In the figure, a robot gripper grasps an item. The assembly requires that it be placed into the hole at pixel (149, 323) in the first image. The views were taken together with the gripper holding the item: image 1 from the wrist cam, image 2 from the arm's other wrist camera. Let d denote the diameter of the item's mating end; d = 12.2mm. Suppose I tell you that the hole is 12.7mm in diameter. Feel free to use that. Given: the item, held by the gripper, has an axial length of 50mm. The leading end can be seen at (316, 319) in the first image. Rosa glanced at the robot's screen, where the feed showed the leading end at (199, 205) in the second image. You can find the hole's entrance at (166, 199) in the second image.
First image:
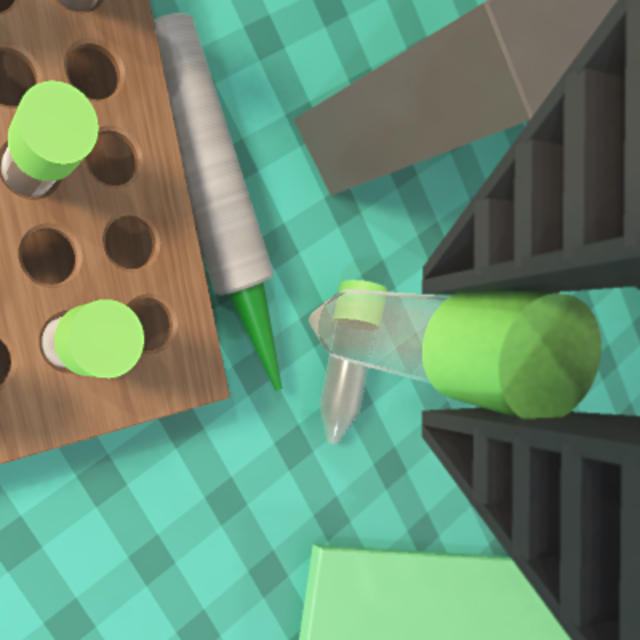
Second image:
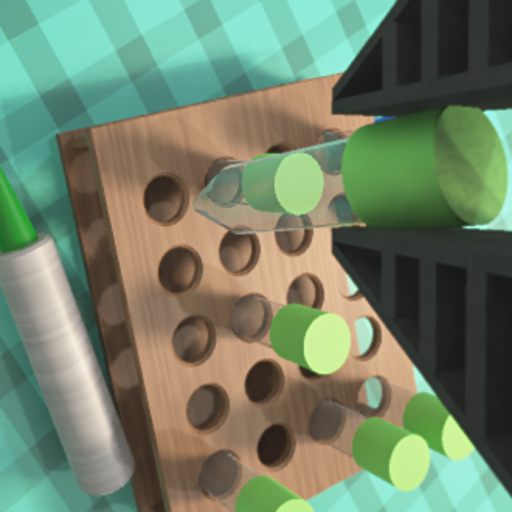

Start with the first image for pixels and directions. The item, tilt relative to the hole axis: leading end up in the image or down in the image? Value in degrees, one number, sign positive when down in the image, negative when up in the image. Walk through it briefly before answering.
Leading end at (316, 319)
50 mm back along its center line: (550, 358)
If it were straight, that would be at (586, 295)
The difference has a component of 58.6 px down in the image
At about 8.88 px/mm, that's 58.6 / 8.88 = 6.6 mm
Its tail end leans asin(6.6 / 50) = 8° that way, so its leading end points up in the image
=> -8

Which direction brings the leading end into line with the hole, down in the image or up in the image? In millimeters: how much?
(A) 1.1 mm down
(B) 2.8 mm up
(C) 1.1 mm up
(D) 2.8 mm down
B

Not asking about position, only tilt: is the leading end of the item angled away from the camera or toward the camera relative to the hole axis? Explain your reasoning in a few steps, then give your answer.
Leading end at (316, 319)
50 mm back along its center line: (550, 358)
If it were straight, that would be at (586, 295)
The difference has a component of 33.0 px toward the camera
At about 6.05 px/mm, that's 33.0 / 6.05 = 5.5 mm
Its tail end leans asin(5.5 / 50) = 6° that way, so its leading end points away from the camera
=> away

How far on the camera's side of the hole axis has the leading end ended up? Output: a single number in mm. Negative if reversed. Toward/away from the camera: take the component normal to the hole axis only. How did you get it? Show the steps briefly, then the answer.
The first image: leading end at (316, 319), hole at (149, 323)
The second image: leading end at (199, 205), hole at (166, 199)
Let g be the gap along the axis, d the offset away from the first image's camera, and s the offset downward in the first image
s ≈ 2.8 mm
In the first image it looks 31.2 mm out along the axis: 0.36 g + 0.93 d - 0.02 s = 31.2
In the second image it looks 6.3 mm out along the axis: 0.51 g - 0.84 d - 0.17 s = 6.3
Solving: g = 41.9 mm, d = 17.4 mm
=> -17.4
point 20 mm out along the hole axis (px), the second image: (209, 202)
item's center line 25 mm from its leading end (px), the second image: (302, 189)
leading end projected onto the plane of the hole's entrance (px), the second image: (106, 197)
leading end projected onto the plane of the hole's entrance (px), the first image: (214, 328)
